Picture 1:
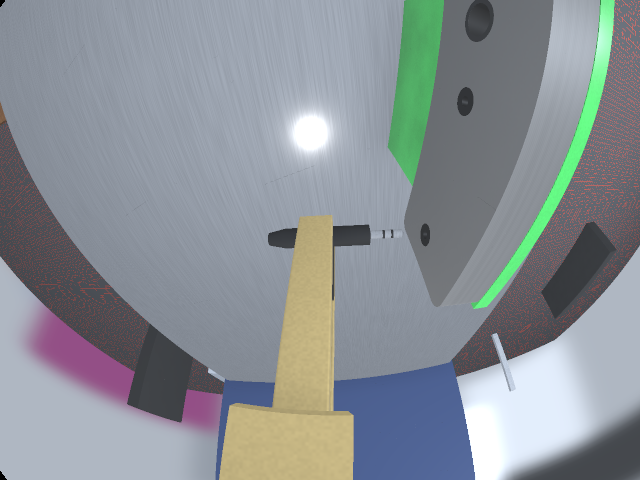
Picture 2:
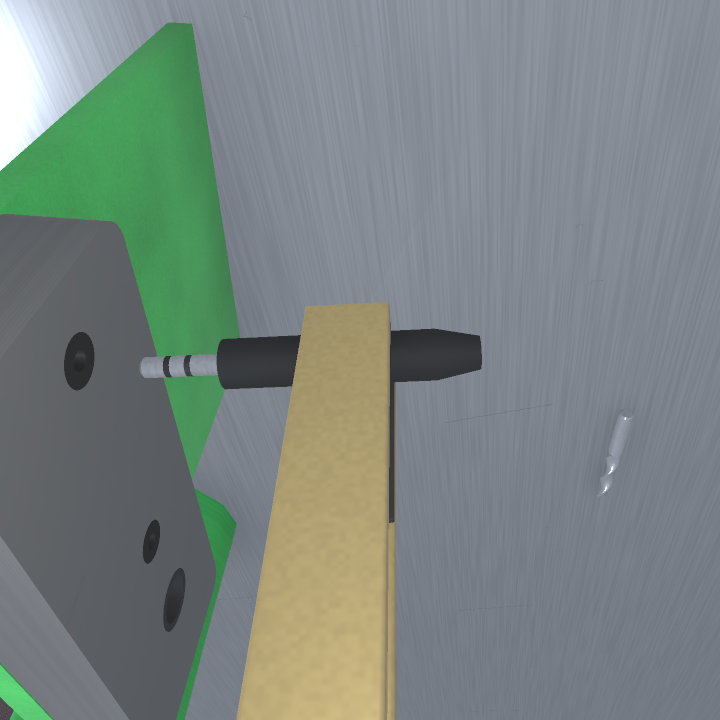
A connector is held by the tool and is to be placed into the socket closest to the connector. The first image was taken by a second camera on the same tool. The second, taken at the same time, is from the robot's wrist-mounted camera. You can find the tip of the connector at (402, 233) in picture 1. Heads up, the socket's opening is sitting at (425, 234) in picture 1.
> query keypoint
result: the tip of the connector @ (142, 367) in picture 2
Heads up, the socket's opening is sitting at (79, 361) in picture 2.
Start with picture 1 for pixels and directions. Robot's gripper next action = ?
Tilt the connector's tail end 2.6 degrees toward the top of the picture and 7.0 degrees toward the viewer, pivoting on its tip. Shift the connector 0.6 mm toward the bottom of the picture. Then guide it straight in.
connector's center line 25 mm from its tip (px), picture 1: (342, 235)
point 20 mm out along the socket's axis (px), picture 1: (380, 234)
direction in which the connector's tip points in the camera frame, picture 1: [1.00, -0.04, -0.09]
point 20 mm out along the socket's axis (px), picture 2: (197, 371)
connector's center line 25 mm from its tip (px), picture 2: (290, 361)
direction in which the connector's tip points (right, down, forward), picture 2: [-1.00, 0.04, 0.09]
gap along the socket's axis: 10.5 mm
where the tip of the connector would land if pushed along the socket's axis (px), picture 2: (81, 362)
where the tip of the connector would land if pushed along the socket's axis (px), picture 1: (425, 233)
